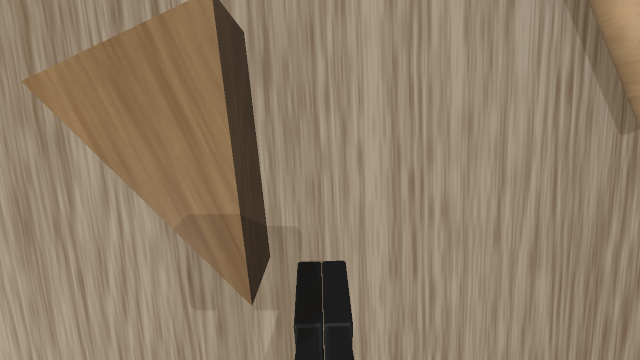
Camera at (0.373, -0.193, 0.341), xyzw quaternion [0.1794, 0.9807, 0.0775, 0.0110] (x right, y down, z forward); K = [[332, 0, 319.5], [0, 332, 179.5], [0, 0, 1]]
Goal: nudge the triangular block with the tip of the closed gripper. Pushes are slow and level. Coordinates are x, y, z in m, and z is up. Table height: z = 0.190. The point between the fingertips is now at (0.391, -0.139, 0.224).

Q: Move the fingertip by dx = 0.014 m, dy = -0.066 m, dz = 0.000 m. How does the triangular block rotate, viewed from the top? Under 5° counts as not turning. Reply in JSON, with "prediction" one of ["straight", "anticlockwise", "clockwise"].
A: {"prediction": "straight"}

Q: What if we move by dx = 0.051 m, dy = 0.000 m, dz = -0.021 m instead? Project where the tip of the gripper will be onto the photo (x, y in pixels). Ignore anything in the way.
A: (213, 298)

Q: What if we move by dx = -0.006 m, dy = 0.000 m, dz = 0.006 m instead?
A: (337, 283)
